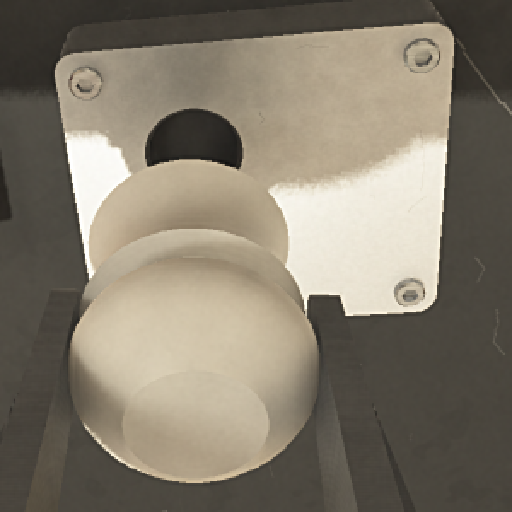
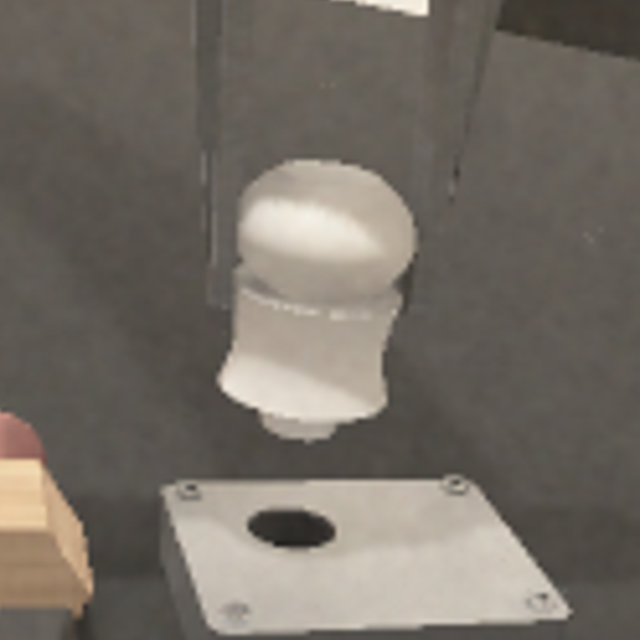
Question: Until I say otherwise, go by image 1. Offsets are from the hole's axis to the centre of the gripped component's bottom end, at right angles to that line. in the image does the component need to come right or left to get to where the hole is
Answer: right

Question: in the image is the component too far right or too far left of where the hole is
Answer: too far left

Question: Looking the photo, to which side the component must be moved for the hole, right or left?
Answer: Right

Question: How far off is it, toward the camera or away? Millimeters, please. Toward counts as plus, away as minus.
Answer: -1 mm

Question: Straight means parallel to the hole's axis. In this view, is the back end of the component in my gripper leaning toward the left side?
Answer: No
